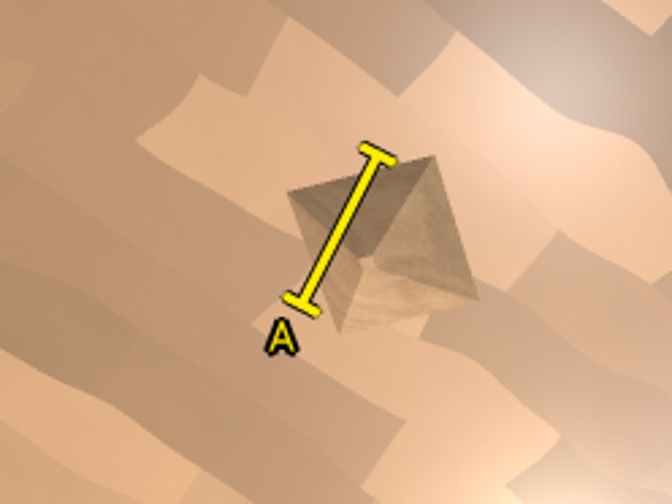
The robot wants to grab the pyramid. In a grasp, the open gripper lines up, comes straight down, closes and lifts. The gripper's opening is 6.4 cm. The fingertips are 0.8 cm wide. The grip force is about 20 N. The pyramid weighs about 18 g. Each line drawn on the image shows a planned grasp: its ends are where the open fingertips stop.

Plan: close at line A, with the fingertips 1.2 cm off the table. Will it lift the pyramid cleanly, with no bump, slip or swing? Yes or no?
No
